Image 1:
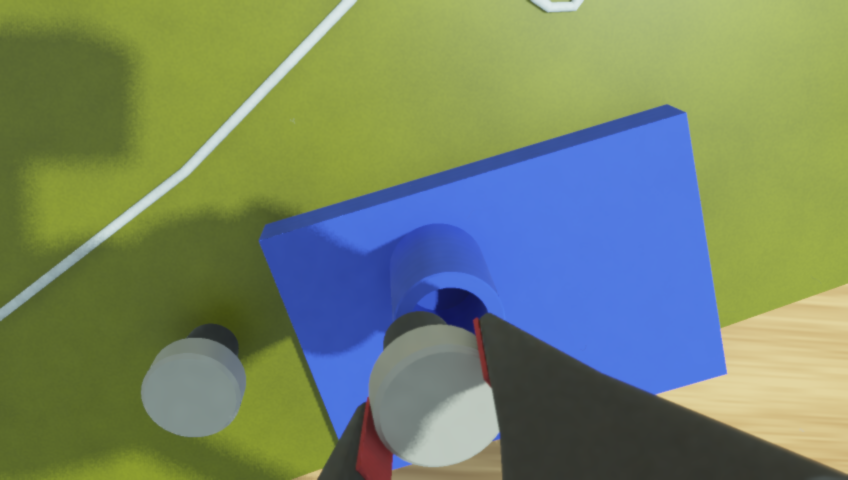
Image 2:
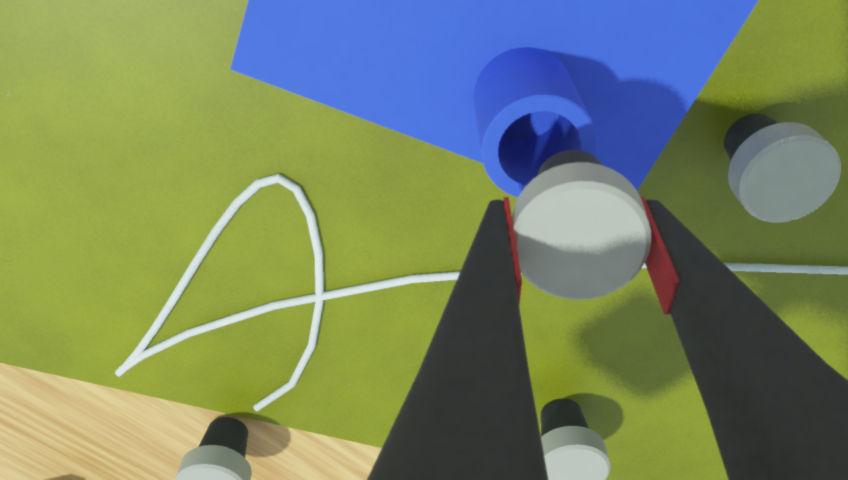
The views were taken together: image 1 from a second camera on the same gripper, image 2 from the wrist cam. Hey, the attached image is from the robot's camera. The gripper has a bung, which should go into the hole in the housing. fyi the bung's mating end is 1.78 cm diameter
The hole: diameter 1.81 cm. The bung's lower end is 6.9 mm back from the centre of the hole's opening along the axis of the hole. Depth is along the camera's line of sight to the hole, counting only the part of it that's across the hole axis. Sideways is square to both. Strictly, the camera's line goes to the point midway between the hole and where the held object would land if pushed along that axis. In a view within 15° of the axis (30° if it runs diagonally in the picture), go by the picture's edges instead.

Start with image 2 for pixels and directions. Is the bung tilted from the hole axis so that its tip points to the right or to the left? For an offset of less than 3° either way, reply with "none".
Right
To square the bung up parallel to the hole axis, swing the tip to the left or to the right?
Left
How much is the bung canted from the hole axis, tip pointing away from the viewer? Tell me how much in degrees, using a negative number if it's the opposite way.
5
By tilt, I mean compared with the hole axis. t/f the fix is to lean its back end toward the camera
false
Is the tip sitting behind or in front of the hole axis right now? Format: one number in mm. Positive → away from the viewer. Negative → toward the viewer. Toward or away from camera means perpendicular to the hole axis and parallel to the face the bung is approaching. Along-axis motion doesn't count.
6.2
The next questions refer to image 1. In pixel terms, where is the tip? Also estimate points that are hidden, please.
(417, 343)
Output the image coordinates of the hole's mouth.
(449, 324)
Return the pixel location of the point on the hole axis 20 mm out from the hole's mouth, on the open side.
(459, 371)
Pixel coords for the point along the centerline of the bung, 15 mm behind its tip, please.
(430, 377)
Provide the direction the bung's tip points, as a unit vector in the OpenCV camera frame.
[-0.18, -0.31, 0.93]
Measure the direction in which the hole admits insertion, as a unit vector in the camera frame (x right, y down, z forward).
[-0.07, -0.35, 0.94]
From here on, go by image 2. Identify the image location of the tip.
(571, 182)
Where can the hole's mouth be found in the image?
(539, 150)
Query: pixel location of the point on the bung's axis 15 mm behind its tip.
(576, 215)
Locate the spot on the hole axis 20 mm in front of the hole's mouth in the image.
(553, 194)
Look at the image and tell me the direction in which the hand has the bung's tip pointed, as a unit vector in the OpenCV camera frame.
[0.12, -0.50, 0.86]
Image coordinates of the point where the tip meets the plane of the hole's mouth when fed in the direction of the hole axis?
(566, 167)
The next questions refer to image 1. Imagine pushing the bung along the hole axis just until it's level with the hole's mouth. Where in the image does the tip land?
(415, 328)
